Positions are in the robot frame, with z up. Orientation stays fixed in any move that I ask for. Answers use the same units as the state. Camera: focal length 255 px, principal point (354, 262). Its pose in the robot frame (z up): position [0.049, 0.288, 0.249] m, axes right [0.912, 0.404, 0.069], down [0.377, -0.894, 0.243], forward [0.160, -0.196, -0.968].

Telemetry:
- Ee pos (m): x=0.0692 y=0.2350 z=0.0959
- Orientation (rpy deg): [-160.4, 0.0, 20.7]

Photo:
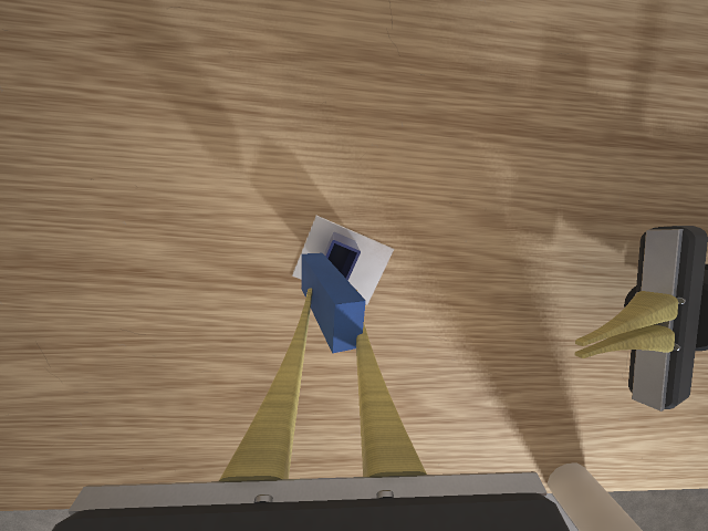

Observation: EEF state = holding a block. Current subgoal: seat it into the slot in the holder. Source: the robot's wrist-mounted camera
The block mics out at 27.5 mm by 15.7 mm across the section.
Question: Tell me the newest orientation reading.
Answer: [-160.4, 0.0, 20.7]
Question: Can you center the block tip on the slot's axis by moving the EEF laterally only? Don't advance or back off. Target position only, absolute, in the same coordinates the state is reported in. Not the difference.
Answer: x=0.0873 y=0.2437 z=0.0959
